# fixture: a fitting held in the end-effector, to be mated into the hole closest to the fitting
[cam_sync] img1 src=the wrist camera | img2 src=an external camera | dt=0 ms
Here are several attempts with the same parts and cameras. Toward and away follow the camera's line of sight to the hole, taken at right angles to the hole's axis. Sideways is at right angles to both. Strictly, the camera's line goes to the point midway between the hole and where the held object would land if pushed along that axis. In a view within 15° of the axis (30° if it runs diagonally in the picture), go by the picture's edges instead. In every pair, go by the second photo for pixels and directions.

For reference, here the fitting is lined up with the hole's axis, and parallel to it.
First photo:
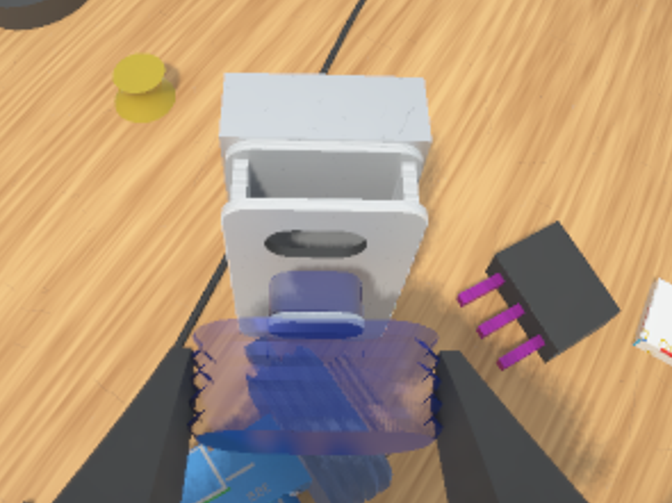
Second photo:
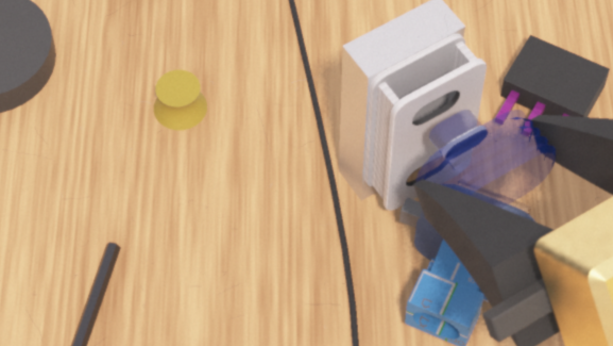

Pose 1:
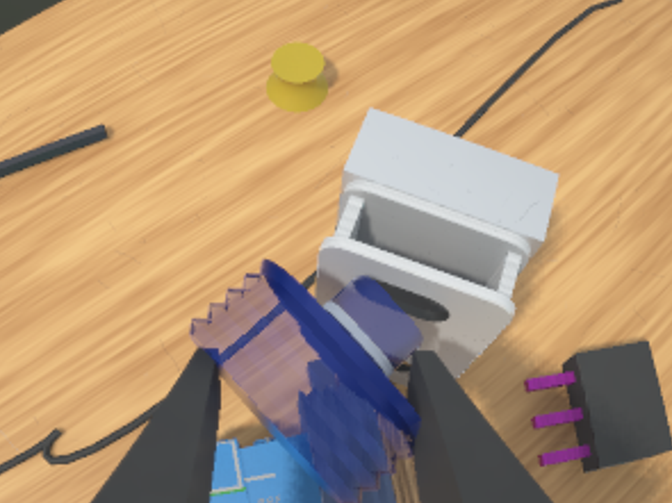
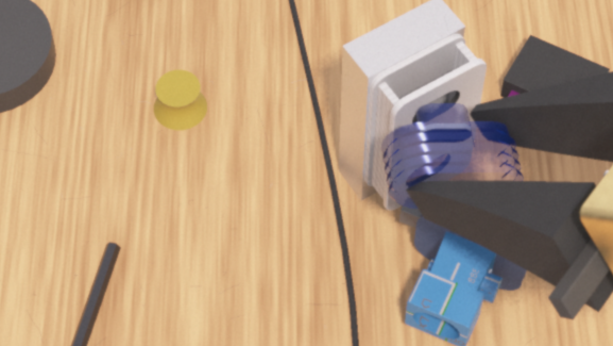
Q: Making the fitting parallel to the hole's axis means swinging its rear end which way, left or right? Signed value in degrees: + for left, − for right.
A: -25
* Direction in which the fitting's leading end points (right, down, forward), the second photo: [-0.07, -0.83, 0.55]
